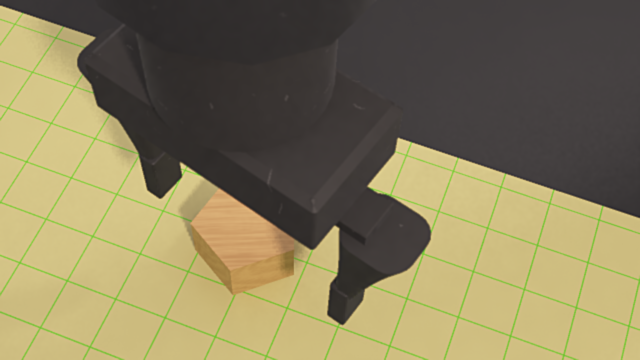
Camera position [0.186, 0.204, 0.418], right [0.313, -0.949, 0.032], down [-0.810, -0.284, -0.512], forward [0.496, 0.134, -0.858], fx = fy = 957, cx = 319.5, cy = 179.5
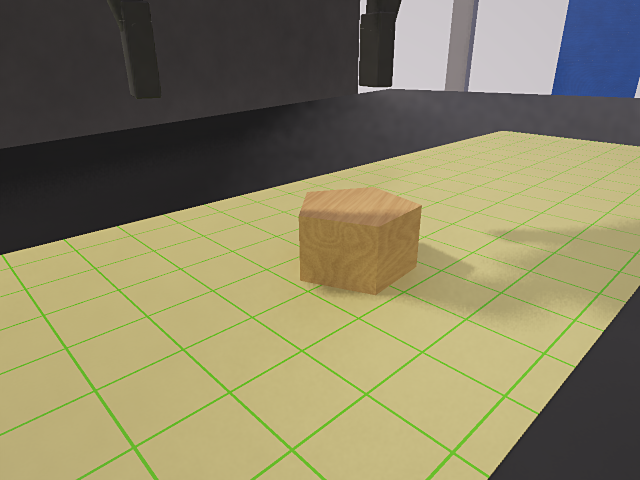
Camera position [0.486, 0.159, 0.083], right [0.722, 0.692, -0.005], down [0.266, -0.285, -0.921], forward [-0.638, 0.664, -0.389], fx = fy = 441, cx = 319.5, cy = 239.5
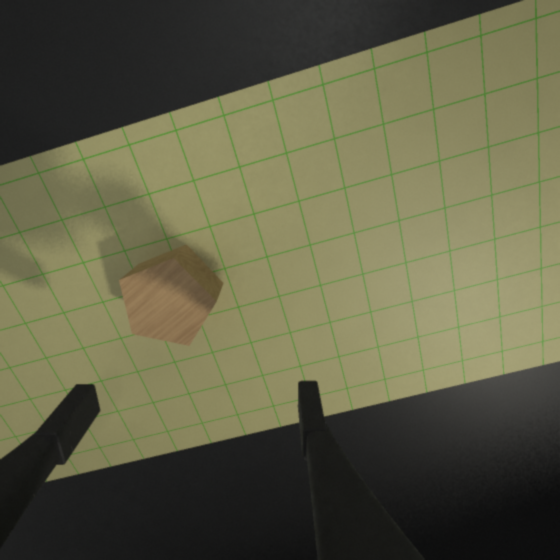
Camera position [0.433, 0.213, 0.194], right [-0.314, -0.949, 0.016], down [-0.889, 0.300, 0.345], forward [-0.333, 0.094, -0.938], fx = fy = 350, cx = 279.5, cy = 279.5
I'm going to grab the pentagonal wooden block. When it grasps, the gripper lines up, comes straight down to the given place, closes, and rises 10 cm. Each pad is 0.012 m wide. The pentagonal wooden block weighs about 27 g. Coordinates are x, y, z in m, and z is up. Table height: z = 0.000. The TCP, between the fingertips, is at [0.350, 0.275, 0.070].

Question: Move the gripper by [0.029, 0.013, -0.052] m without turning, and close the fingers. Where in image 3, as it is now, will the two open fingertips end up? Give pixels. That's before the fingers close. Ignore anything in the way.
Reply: [95, 299] and [252, 297]

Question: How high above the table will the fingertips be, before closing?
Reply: 0.017 m

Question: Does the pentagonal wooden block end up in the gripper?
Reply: Yes
